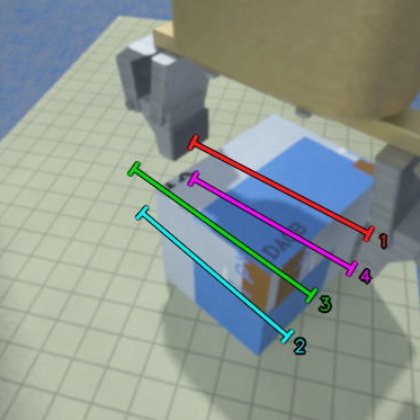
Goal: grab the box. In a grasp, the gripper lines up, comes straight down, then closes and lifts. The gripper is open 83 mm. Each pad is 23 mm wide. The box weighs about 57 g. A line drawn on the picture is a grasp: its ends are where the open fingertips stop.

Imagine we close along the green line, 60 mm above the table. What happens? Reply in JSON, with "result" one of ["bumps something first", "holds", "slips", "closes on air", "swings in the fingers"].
{"result": "closes on air"}
